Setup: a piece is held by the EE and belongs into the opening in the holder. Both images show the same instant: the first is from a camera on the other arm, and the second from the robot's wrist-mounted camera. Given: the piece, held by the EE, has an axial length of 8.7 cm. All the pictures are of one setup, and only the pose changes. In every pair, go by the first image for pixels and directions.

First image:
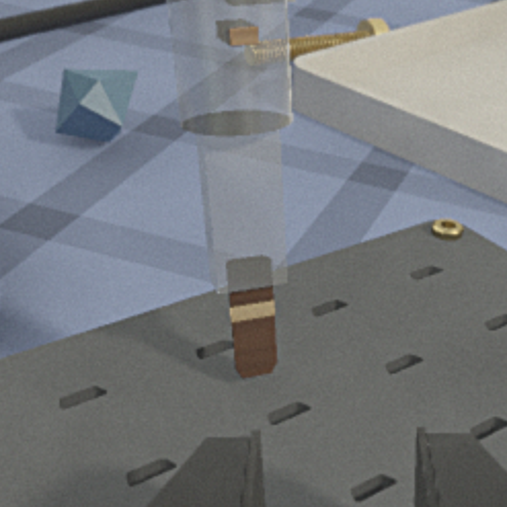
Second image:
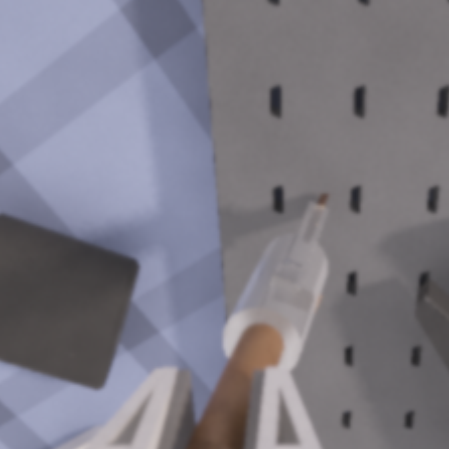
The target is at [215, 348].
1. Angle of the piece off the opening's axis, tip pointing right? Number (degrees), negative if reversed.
5
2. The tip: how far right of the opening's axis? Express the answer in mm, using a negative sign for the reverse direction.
6
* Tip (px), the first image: [256, 374]
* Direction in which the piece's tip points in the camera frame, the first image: [0.02, 0.84, 0.55]

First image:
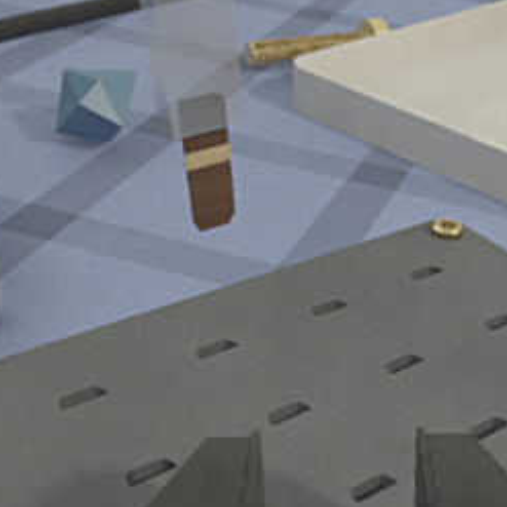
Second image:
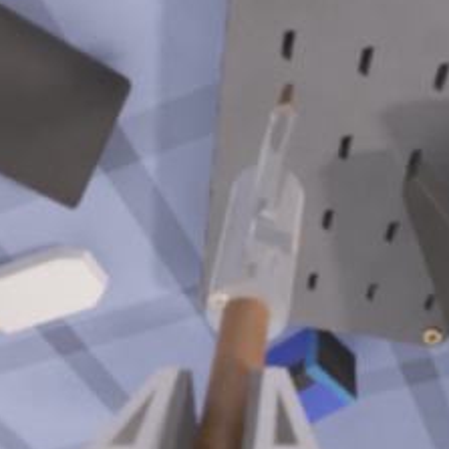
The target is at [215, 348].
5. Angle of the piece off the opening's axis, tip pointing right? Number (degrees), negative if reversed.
6
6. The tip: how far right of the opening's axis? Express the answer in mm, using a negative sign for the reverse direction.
0
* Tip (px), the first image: [213, 225]
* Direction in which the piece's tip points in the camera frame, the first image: [0.00, 0.72, 0.69]

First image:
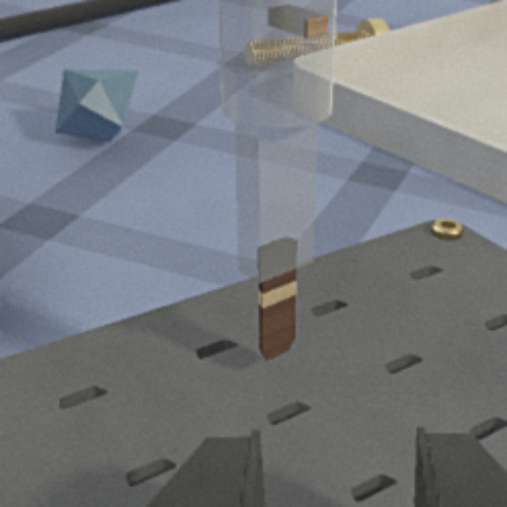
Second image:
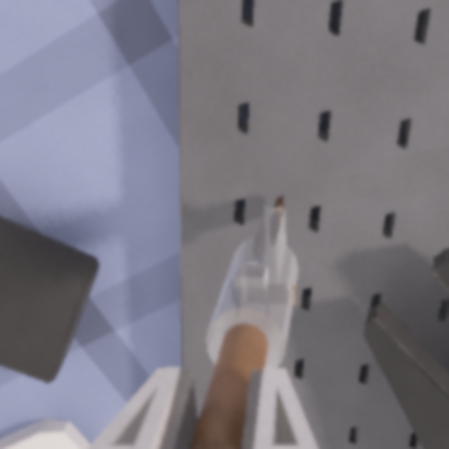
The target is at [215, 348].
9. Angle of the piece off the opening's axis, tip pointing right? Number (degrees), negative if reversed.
2
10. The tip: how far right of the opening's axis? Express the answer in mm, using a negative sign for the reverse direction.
8
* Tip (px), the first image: [275, 354]
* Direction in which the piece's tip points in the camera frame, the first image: [-0.05, 0.78, 0.62]
